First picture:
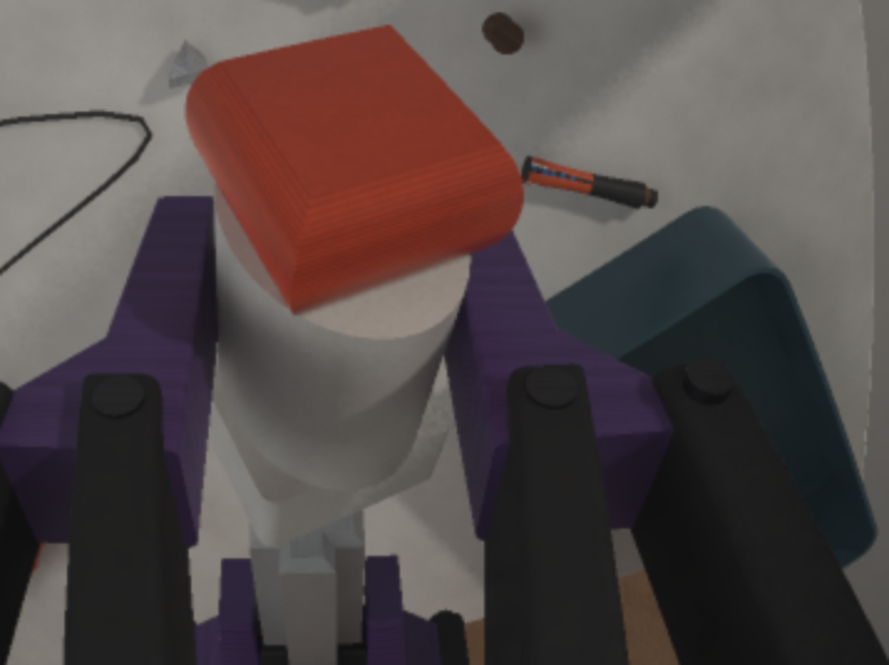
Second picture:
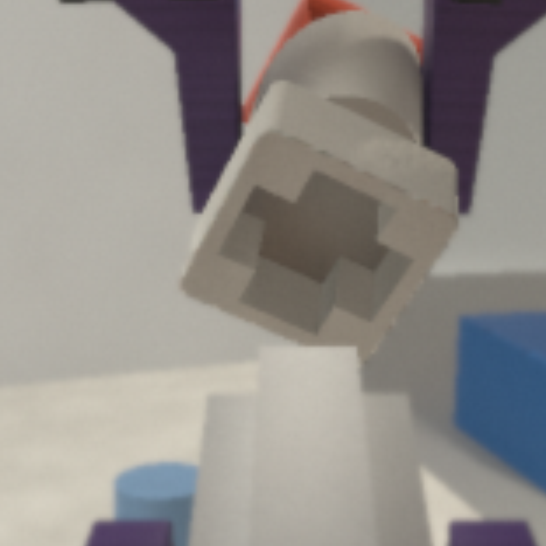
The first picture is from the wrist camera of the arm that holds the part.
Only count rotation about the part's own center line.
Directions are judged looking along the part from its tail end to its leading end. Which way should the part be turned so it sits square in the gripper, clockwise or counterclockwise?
Clockwise
